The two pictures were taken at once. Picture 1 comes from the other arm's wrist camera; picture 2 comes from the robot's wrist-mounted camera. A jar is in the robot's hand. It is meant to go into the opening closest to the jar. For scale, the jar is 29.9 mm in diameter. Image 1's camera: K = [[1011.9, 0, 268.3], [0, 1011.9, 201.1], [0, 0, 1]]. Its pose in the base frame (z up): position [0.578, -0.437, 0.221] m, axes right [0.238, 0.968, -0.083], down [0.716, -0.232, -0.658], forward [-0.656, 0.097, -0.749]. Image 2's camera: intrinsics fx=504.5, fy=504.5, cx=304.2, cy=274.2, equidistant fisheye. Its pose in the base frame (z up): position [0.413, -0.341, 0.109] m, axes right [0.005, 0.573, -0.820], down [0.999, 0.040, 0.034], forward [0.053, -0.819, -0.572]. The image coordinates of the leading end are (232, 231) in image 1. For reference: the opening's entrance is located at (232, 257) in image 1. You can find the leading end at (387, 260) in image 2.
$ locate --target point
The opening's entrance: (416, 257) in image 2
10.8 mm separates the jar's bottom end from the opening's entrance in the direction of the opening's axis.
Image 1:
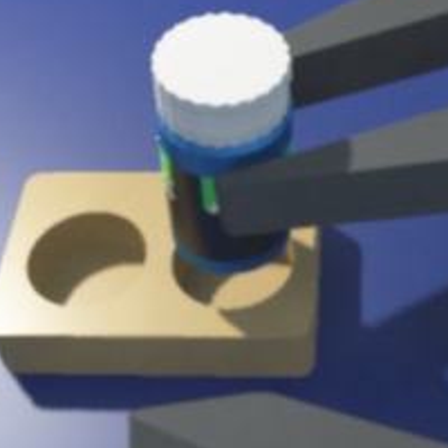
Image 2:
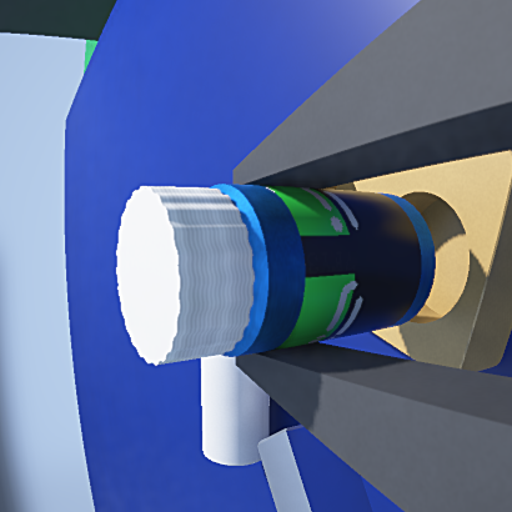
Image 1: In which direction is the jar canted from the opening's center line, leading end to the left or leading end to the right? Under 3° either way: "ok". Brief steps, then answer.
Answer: Leading end at (232, 231)
50 mm back along its center line: (222, 82)
If it were straight, that would be at (206, 81)
The difference has a component of 16.0 px to the right
At about 4.72 px/mm, that's 16.0 / 4.72 = 3.4 mm
Its tail end leans asin(3.4 / 50) = 4° that way, so its leading end points to the left
=> left
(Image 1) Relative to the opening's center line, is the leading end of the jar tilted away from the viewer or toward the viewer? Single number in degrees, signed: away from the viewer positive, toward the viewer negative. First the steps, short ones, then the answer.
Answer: Leading end at (232, 231)
50 mm back along its center line: (222, 82)
If it were straight, that would be at (206, 81)
The difference has a component of 2.9 px toward the viewer
At about 3.14 px/mm, that's 2.9 / 3.14 = 0.9 mm
Its tail end leans asin(0.9 / 50) = 1° that way, so its leading end points away from the viewer
=> 1
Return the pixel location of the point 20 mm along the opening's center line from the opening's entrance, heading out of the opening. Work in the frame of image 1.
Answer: (223, 206)
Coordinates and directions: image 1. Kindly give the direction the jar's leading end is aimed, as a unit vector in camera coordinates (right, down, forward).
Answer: [0.01, 0.65, 0.76]
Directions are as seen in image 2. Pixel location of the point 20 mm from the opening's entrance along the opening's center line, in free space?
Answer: (354, 258)
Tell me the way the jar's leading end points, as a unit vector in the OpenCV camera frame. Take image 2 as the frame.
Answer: [0.78, -0.06, 0.62]
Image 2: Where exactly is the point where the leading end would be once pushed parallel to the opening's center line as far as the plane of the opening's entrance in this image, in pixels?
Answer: (419, 259)
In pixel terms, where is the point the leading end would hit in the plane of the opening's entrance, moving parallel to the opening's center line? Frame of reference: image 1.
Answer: (236, 258)
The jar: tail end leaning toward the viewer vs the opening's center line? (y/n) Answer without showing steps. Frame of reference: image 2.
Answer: yes
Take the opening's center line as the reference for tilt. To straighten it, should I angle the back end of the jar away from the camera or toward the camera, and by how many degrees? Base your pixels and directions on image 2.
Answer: Away from the camera, 4 degrees
